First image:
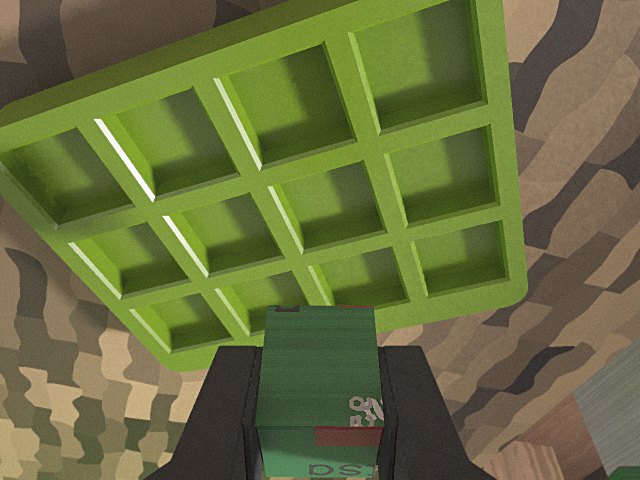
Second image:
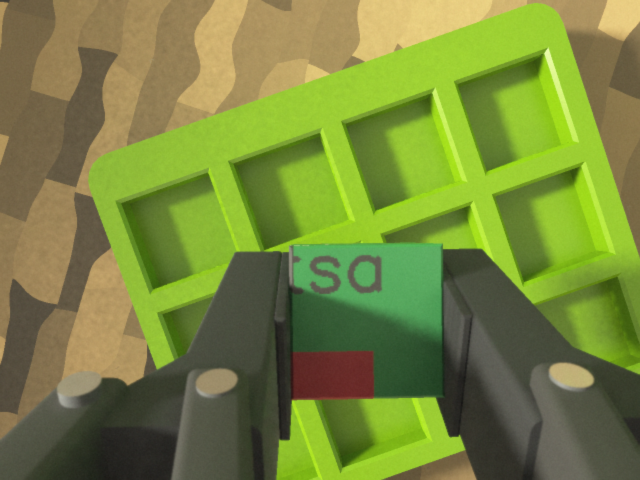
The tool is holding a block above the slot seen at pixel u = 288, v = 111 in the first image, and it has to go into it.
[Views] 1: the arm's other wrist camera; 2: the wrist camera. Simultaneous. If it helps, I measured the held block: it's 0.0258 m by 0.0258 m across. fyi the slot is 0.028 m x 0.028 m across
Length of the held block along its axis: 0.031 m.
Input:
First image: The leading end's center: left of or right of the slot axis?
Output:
right
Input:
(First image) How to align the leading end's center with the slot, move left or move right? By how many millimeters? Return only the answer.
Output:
10.5 mm left
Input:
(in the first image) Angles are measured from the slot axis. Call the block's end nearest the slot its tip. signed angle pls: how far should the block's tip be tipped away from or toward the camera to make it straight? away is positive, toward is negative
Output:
+2°
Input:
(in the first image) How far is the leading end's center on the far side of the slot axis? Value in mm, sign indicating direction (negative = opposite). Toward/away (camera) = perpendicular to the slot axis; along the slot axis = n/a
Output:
41.1
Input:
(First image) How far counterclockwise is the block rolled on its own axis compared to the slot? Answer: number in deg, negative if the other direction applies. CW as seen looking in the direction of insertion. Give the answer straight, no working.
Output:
-19
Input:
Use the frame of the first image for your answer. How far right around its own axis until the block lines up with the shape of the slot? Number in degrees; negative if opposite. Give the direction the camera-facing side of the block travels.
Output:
-19
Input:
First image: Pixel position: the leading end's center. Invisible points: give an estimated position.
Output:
(320, 335)
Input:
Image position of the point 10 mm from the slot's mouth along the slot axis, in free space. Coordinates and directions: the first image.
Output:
(287, 130)
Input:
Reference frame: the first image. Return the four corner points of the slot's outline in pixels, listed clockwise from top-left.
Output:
(218, 80), (321, 45), (353, 140), (261, 167)
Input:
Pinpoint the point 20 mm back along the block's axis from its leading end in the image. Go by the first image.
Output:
(320, 406)
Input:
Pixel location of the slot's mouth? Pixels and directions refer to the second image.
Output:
(370, 412)
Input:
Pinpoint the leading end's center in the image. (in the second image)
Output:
(352, 300)
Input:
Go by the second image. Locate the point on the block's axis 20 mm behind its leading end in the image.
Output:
(360, 312)
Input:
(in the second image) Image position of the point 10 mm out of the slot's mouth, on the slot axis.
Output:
(374, 425)
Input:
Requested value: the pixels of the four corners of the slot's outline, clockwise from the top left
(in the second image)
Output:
(312, 385), (398, 355), (427, 439), (342, 469)
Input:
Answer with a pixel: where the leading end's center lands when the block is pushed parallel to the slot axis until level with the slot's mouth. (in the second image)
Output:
(341, 278)
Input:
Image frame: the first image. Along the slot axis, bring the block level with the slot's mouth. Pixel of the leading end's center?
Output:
(320, 228)
